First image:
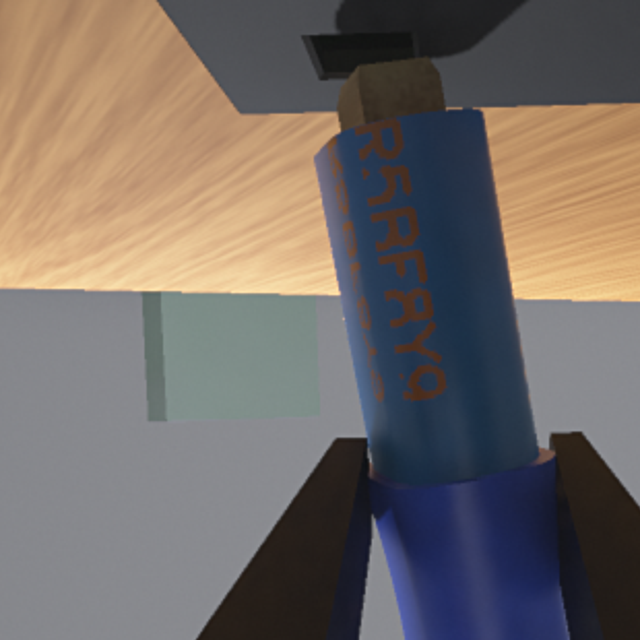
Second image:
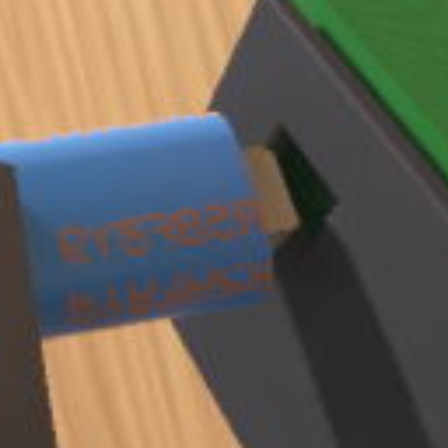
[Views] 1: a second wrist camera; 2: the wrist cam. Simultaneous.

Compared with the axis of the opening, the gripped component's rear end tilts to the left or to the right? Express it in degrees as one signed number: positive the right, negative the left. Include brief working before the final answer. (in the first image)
Tip at [382, 72]
50 mm back along its center line: [476, 596]
If it were straight, that would be at [401, 616]
The difference has a component of 77.5 px to the right
At about 10.37 px/mm, that's 77.5 / 10.37 = 7.5 mm
Its rear end leans asin(7.5 / 50) = 9° that way, so its tip points to the left
Answer: 9

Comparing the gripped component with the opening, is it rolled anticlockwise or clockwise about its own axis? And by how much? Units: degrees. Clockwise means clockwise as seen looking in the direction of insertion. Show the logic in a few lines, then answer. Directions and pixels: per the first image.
Across its tip, its midline runs from [349, 77] to [415, 68]
Matched to the opening, that would run from [348, 79] to [416, 66]
So it's rolled about 15° clockwise
Answer: Clockwise, 15 degrees

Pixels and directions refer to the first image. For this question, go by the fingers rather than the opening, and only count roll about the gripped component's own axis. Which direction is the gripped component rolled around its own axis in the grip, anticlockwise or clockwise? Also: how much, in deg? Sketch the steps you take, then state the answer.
Across its tip, its midline runs from [349, 77] to [415, 68]
Square in the fingers, that would run from [348, 79] to [416, 66]
So it's rolled about 16° clockwise
Answer: Clockwise, 16 degrees

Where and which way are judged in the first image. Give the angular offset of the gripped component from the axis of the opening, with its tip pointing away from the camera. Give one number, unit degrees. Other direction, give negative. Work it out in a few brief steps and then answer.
If it were straight, the gripped component would be seen about 74° from end-on
It's seen about 80° from end-on
Its rear end leans 80 - 74 = 6° further from the camera, so its tip points nearer to the camera
Answer: -6
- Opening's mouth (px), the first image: [365, 57]
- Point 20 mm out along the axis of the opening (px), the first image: [372, 280]
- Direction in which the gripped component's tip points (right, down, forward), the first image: [-0.17, -0.97, -0.18]
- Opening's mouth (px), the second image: [291, 189]
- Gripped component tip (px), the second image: [276, 199]
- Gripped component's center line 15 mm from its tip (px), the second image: [156, 218]
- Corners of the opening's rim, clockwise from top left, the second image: [279, 126], [335, 202], [303, 253], [252, 178]
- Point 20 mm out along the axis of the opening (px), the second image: [142, 212]
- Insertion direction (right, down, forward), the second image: [0.94, -0.14, 0.32]
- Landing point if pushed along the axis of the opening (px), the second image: [285, 197]
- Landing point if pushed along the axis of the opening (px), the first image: [382, 57]
